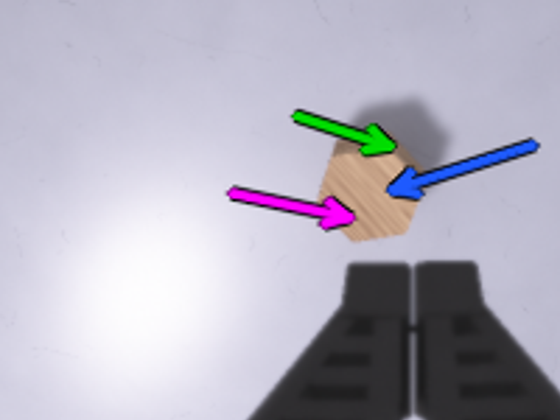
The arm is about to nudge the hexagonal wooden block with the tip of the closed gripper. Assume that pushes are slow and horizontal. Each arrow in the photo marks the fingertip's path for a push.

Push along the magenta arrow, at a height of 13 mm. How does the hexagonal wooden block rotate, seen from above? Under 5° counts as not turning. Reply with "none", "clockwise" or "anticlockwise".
anticlockwise
